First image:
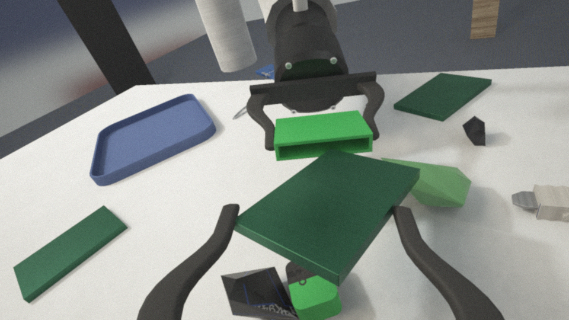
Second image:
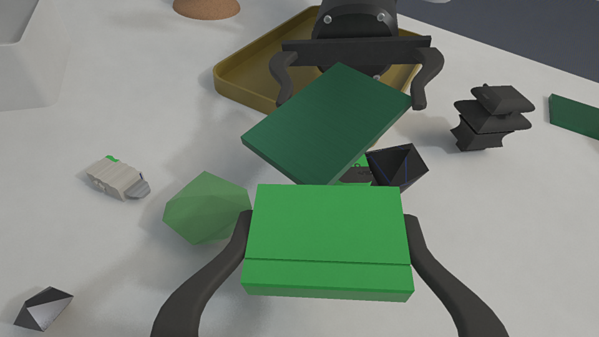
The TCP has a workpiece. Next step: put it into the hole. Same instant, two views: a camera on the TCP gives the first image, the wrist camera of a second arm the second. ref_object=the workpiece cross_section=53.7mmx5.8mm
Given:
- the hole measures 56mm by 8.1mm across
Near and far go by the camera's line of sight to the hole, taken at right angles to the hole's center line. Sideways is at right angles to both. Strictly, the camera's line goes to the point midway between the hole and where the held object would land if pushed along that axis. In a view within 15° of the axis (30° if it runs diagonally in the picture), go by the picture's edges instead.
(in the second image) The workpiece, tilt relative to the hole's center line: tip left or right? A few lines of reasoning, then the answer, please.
Tip at x=276, y=166
50 mm back along its center line: x=340, y=111
If it were straight, that would be at x=285, y=99
The difference has a component of 54.5 px right
At about 1.74 px/mm, that's 54.5 / 1.74 = 31.3 mm
Its back end leans asin(31.3 / 50) = 39° that way, so its tip points left
=> Left
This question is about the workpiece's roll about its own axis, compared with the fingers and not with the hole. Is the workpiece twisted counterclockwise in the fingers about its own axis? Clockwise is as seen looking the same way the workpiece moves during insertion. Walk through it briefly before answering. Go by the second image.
Across its tip, its midline runs from x=241, y=140 to x=317, y=197
Square in the fingers, that would run from x=242, y=143 to x=317, y=194
So it's rolled about 4° counterclockwise
=> Yes
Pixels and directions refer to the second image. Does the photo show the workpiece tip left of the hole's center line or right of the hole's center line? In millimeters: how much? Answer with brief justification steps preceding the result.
Tip at x=276, y=166, hole at x=327, y=192
Gap along the axis ≈ 17.0 mm
Pushed straight in, it lands at x=272, y=195
Its miss has a component of 54.2 px left
Scale that way ≈ 2.2 px/mm
Offset = 54.2 / 2.2 = 24.6 mm
=> 24.6 mm left
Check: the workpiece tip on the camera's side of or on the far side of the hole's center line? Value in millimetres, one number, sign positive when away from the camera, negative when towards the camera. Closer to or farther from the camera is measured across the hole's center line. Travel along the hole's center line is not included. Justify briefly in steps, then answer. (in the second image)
The second image: tip at x=276, y=166, hole at x=327, y=192
The first image: tip at x=371, y=162, hole at x=323, y=147
Let g be the gap along the axis, d the offset away from the second image's camera, and s the offset to the right in the second image
s ≈ -24.6 mm
In the second image it looks 12.3 mm out along the axis: 0.84 g - 0.54 d - 0.06 s = 12.3
In the first image it looks 14.5 mm out along the axis: 0.46 g + 0.89 d - 0.06 s = 14.5
Solving: g = 16.7 mm, d = 6.0 mm
=> 6.0
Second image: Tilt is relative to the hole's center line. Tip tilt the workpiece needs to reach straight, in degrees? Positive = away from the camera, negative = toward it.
-7°
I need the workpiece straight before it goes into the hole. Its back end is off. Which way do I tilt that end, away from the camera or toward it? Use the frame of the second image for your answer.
Away from the camera.
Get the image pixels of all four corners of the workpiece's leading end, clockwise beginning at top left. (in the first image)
x=330, y=148, x=420, y=168, x=419, y=178, x=331, y=156
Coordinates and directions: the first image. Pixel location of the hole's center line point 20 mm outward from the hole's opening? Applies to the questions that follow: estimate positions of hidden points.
x=327, y=163
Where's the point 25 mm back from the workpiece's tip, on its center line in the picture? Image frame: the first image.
x=349, y=182
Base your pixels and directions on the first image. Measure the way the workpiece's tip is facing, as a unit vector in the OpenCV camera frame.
[0.63, -0.41, 0.66]
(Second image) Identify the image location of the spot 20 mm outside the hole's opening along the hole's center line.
x=327, y=158
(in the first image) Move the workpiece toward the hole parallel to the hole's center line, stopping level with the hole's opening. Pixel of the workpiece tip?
x=364, y=148
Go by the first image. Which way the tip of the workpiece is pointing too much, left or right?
It points too much to the right.
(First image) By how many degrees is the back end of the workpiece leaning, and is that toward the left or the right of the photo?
37°, toward the left.
